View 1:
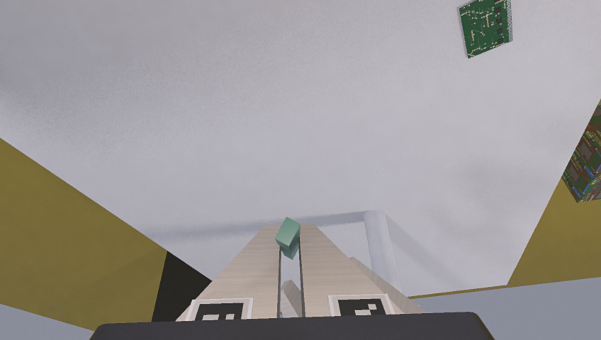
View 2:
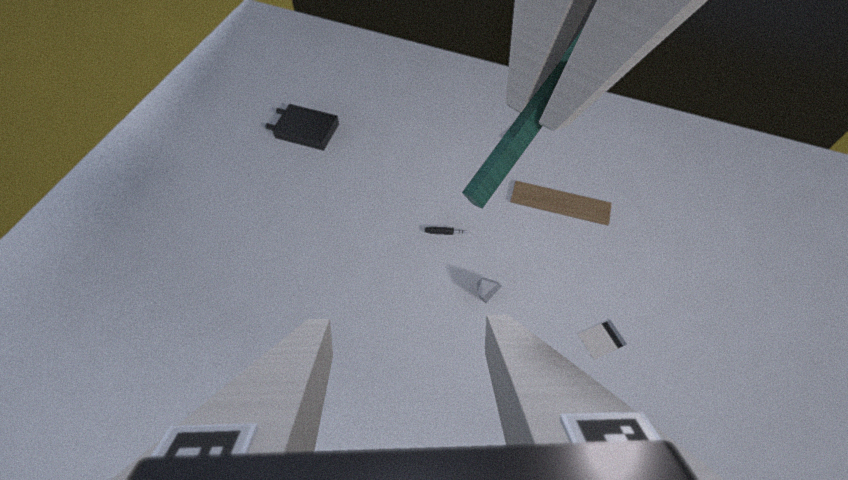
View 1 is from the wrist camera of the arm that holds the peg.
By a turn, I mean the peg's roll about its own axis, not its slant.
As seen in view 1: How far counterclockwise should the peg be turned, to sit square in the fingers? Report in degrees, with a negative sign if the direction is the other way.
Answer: 29
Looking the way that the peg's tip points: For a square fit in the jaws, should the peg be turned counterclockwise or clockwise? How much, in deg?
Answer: counterclockwise, 29°
